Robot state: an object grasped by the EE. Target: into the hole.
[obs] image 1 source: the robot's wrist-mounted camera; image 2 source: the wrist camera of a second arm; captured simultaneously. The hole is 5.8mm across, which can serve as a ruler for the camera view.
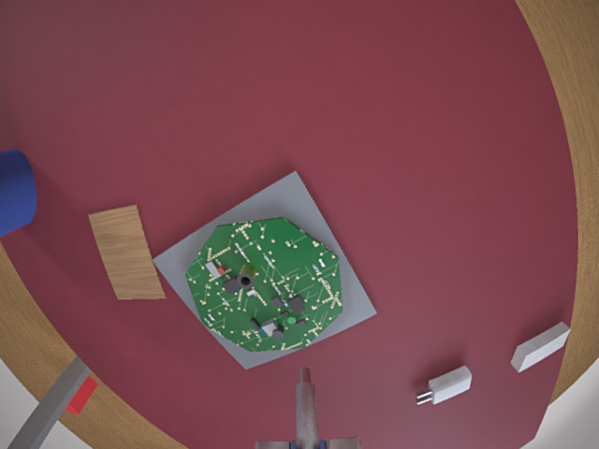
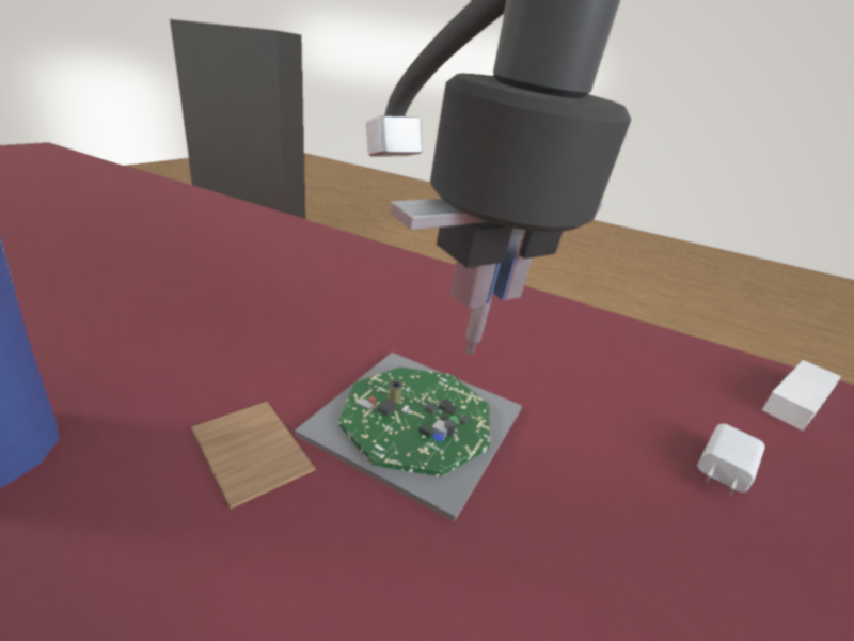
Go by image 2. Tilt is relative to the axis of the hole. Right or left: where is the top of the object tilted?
right
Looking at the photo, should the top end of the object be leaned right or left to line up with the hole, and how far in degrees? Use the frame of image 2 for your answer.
Left, 3°
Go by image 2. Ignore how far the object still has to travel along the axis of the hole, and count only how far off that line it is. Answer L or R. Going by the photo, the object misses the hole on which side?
R
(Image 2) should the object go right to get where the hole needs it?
no
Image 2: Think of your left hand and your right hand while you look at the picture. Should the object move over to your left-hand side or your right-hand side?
It should move over to the left-hand side.
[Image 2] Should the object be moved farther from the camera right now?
Yes
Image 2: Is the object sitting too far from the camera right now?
No
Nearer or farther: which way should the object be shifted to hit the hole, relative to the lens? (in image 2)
Farther
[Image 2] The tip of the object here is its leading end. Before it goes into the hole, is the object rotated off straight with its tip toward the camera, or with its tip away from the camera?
It's rotated with its tip away from the camera.
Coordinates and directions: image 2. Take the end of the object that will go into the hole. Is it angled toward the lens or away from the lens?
Away from the lens
